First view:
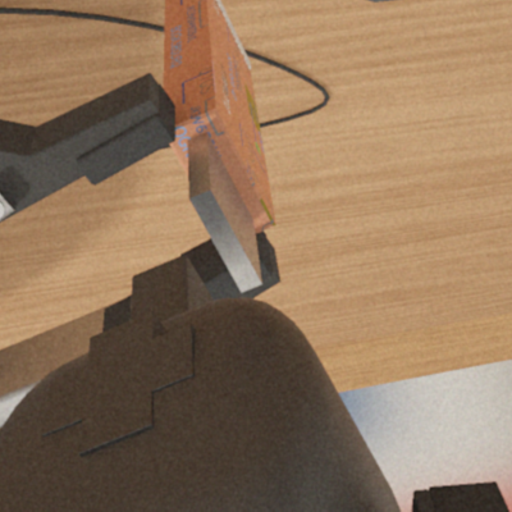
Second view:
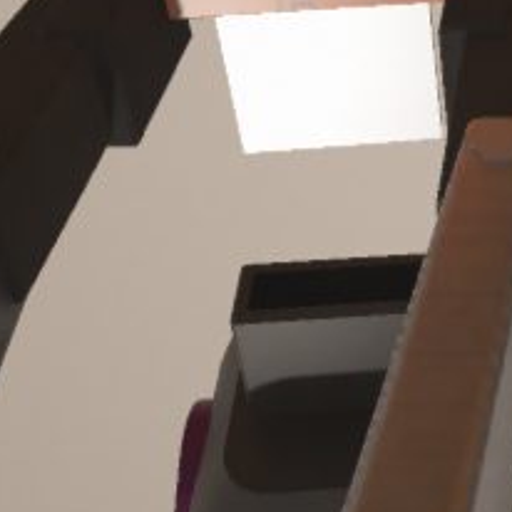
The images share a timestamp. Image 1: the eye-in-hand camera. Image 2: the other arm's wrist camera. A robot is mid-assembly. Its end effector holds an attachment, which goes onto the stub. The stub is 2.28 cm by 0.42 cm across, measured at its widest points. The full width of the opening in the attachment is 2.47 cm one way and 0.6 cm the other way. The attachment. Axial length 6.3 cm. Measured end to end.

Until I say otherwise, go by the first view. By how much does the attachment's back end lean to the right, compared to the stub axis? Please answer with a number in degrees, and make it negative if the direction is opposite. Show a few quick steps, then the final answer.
Leading end at (196, 325)
30 mm back along its center line: (203, 468)
If it were straight, that would be at (201, 466)
The difference has a component of 1.8 px to the right
At about 7.29 px/mm, that's 1.8 / 7.29 = 0.2 mm
Its back end leans asin(0.2 / 30) = 0° that way
Answer: 0
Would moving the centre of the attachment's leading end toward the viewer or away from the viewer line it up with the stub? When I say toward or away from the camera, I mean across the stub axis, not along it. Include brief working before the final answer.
The first view: leading end at (196, 325), stub at (226, 242)
The second view: leading end at (353, 284), stub at (345, 133)
Let g be the gap along the axis, d the offset away from the first view's camera, and s the offset to the right in the first view
s ≈ -5.9 mm
In the first view it looks 13.1 mm out along the axis: 0.57 g + 0.82 d + 0.02 s = 13.1
In the second view it looks -1.9 mm across the axis (right is positive): -0.98 d - 0.21 s = -1.9
Solving: g = 18.6 mm, d = 3.2 mm
Answer: Toward
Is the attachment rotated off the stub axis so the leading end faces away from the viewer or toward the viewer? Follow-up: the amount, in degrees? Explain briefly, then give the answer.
If it were straight, the attachment would be seen about 39° from end-on
It's seen about 40° from end-on
Its back end leans 40 - 39 = 1° away from the viewer, so its leading end points toward the viewer
Answer: Toward, 1°
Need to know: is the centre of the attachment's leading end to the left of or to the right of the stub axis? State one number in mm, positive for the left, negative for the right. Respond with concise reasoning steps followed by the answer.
Leading end at (196, 325), stub at (226, 242)
Gap along the axis ≈ 18.6 mm
Pushed straight on, it lands at (194, 259)
Its miss has a component of 33.0 px to the left
Scale that way ≈ 5.55 px/mm
Offset = 33.0 / 5.55 = 5.9 mm
Answer: +5.9
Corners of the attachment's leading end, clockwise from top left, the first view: (130, 275), (185, 252), (258, 372), (207, 392)
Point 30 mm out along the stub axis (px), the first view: (236, 354)
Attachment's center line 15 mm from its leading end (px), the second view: (364, 365)
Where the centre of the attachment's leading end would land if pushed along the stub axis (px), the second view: (334, 172)
